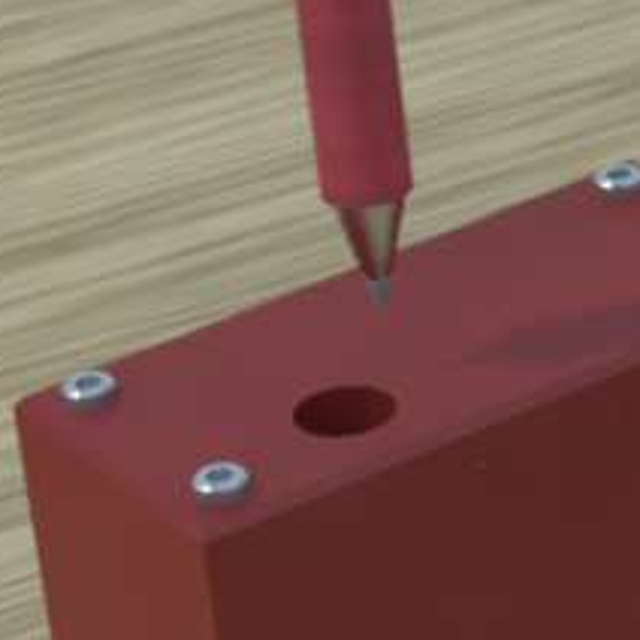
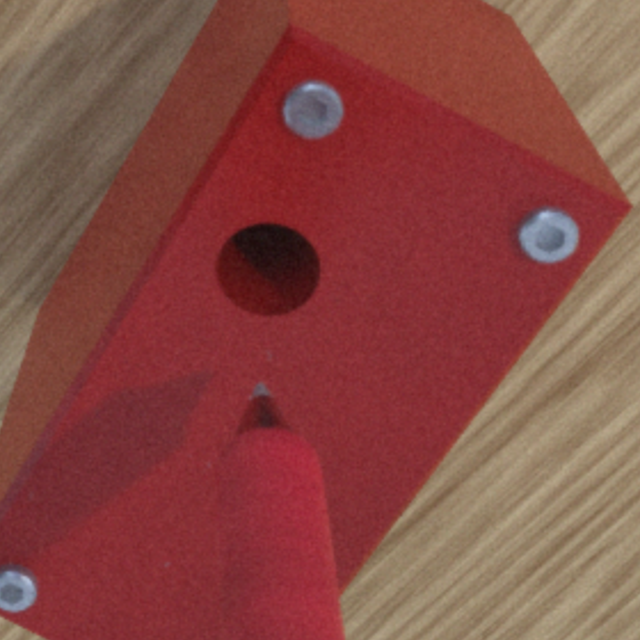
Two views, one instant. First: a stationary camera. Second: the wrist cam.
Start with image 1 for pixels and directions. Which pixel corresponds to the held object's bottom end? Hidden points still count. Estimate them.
[381, 302]
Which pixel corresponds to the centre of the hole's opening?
[344, 411]
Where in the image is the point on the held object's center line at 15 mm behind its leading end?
[361, 148]
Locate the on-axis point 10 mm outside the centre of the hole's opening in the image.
[332, 314]
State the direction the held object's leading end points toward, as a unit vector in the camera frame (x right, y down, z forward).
[0.14, 0.93, 0.33]
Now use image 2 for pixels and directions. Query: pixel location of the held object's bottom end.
[260, 386]
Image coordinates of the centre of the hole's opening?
[268, 270]
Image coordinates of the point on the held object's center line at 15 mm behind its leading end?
[270, 506]
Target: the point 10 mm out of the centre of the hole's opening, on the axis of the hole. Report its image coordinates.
[268, 325]
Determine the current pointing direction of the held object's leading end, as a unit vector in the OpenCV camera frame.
[0.05, -0.40, 0.91]
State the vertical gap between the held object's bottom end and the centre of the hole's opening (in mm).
7 mm
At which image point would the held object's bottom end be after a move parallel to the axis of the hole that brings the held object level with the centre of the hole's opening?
[260, 343]
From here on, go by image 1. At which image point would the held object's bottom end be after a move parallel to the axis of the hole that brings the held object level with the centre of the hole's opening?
[390, 372]
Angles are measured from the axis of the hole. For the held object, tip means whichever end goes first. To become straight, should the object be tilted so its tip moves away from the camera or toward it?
It should be tilted so its tip moves away from the camera.
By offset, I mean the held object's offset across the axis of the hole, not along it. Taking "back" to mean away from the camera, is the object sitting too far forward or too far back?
too far back
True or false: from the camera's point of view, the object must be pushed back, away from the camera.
False
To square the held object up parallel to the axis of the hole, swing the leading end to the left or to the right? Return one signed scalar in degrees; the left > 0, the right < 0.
0
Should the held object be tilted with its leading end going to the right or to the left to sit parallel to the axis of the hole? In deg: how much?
0 degrees
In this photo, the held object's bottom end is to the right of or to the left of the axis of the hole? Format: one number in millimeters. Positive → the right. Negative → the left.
5
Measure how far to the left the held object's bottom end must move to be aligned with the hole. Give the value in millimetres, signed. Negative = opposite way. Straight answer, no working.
5
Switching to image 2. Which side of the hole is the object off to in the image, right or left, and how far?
Left, 1 mm
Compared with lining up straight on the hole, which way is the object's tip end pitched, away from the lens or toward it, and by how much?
Toward the lens, 5°
